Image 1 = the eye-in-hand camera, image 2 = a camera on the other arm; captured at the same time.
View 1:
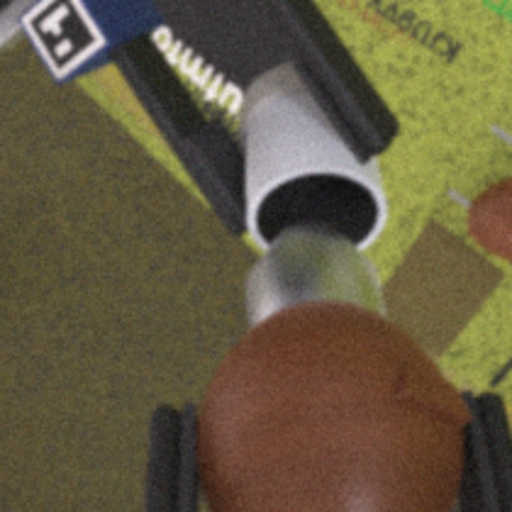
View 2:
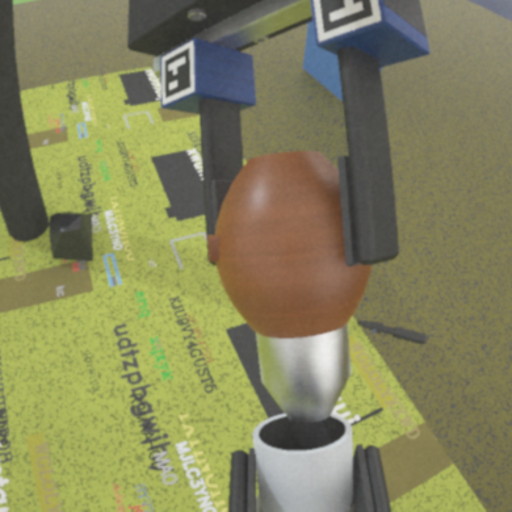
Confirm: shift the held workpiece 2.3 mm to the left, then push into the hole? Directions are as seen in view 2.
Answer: Yes. It's already straight, so go ahead.
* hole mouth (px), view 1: x=317, y=218
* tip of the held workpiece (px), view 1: x=308, y=242
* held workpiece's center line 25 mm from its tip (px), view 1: x=319, y=347
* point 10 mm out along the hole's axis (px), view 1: x=321, y=256
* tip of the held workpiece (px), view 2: x=309, y=412
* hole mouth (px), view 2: x=302, y=430
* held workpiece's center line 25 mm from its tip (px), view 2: x=301, y=323
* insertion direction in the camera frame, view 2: [0.08, 0.99, -0.07]
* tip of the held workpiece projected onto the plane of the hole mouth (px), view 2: x=310, y=430
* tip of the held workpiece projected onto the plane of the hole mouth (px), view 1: x=306, y=222
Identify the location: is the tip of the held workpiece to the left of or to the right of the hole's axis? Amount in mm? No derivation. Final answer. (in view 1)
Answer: left, 2.2 mm
